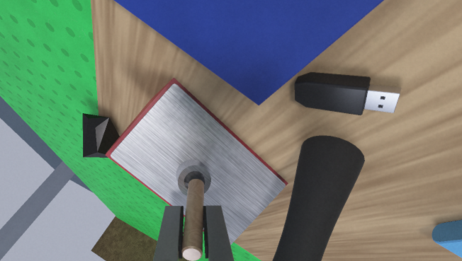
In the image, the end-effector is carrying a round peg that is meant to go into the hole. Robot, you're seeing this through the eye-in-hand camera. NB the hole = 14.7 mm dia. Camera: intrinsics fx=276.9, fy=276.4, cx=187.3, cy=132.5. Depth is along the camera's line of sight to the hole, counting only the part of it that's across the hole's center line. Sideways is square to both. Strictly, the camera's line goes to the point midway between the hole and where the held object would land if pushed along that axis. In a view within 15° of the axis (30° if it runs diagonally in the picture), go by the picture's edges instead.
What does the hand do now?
Swing the round peg's back end 17° right and 12° closer to the camera, pivoting on its tip. Move the round peg 1.5 mm closer to the camera. Then guide it straight in.

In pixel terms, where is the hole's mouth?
(194, 181)

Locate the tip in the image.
(196, 184)

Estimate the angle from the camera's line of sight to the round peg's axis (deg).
38°

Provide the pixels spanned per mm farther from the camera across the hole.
1.3

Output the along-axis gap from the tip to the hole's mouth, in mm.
2.8 mm

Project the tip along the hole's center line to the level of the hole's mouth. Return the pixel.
(195, 183)
